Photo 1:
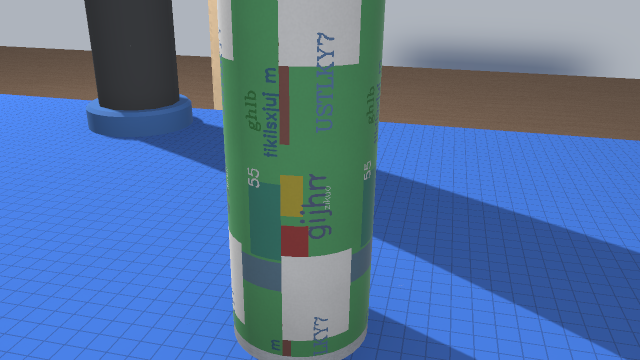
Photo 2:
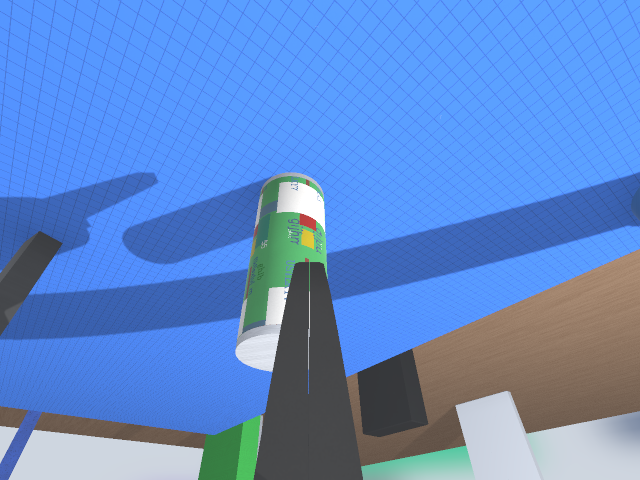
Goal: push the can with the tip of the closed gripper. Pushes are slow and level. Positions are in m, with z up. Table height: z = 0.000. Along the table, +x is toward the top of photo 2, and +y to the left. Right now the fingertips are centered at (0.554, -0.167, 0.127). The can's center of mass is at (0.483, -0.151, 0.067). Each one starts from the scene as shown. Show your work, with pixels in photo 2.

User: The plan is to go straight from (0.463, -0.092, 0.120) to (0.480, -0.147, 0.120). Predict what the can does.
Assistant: Center of mass: (288, 261)
Path: (194, 349) to (278, 335)
The push is 0.120 m up, and the edge of the base is 0.026 m past the center of mass.
Tipping takes table friction over about 0.2, and most tables have more.
Answer: It starts to tip over.

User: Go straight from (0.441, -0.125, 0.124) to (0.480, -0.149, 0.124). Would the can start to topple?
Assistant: Center of mass: (288, 261)
Path: (250, 366) to (281, 341)
The push is 0.124 m up, and the edge of the base is 0.026 m past the center of mass.
Tipping takes table friction over about 0.2, and most tables have more.
Answer: Yes
